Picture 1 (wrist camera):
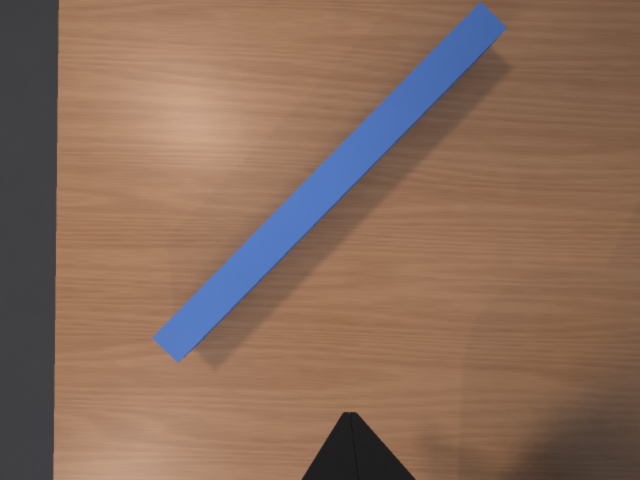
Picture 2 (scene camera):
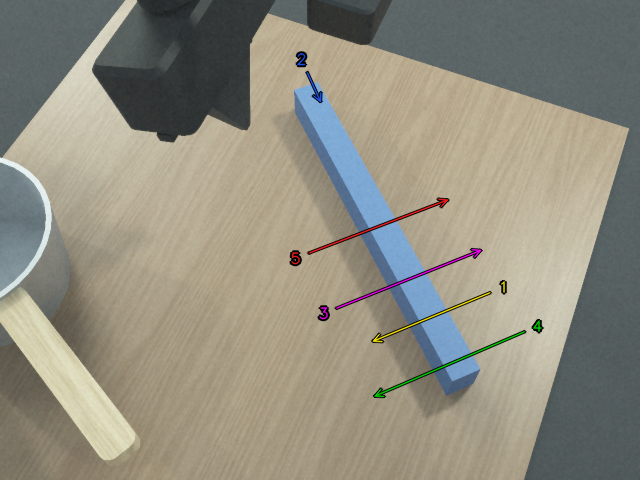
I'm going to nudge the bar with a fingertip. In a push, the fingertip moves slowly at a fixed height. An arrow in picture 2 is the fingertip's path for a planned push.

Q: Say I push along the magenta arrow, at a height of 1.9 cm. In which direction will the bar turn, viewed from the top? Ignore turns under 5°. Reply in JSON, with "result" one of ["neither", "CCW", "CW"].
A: {"result": "CCW"}
